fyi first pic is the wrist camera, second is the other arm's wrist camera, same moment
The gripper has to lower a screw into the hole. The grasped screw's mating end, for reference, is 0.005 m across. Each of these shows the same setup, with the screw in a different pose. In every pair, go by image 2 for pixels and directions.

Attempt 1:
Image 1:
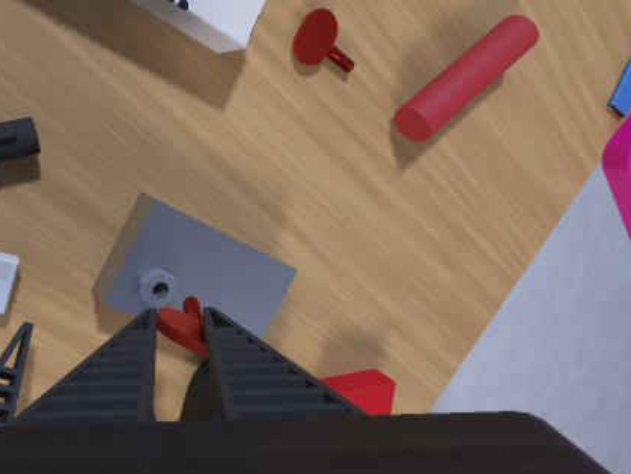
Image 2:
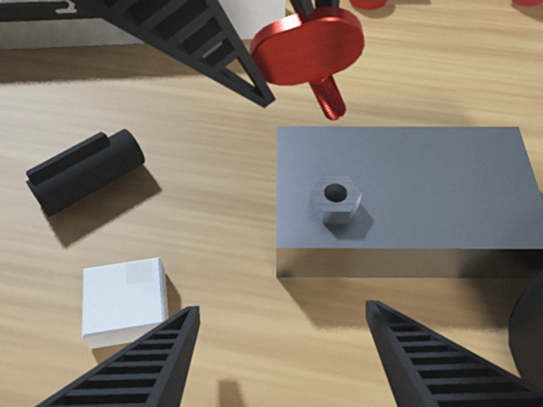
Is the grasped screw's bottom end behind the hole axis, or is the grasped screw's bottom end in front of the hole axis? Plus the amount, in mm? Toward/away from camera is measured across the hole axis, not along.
4 mm behind
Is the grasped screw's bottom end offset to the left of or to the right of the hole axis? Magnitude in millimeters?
3 mm left
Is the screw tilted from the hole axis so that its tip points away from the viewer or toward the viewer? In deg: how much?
12° away
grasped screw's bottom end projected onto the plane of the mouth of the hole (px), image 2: (327, 179)

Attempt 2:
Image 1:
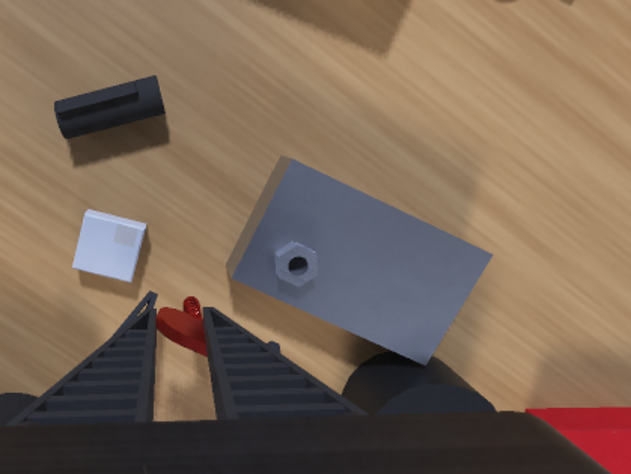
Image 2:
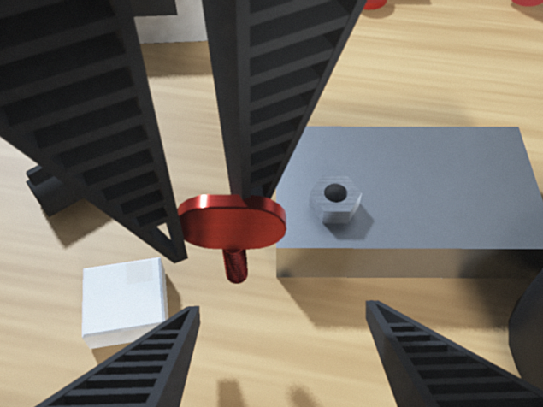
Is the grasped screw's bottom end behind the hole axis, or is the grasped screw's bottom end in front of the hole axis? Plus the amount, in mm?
24 mm in front
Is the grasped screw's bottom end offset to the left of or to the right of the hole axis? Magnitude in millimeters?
22 mm left
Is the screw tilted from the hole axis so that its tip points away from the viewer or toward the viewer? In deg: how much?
0°
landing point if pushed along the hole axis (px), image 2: (237, 276)
